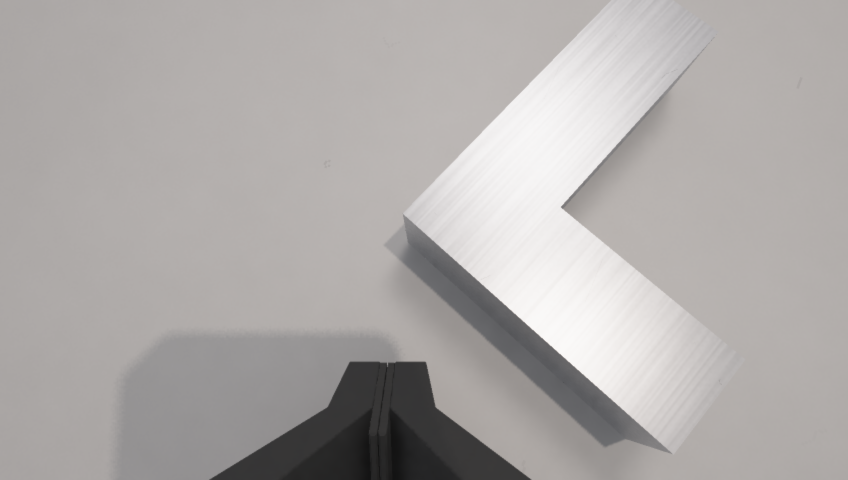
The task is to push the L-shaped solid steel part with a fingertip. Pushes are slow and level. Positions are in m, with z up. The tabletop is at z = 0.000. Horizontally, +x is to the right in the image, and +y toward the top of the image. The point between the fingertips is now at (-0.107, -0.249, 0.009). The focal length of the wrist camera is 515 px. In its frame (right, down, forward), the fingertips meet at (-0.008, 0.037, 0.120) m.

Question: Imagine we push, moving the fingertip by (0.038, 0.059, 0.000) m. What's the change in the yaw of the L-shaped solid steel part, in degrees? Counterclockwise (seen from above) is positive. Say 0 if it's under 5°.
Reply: -22
